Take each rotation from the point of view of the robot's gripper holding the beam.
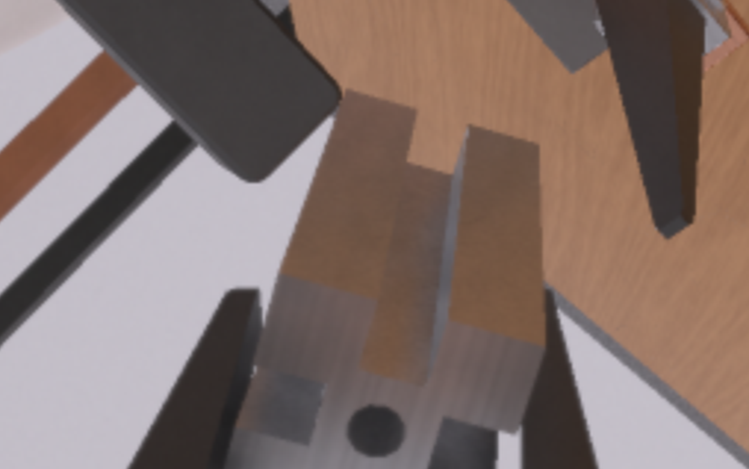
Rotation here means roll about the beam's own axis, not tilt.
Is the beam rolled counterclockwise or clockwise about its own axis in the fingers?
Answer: clockwise
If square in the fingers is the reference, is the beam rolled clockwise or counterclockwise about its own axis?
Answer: clockwise
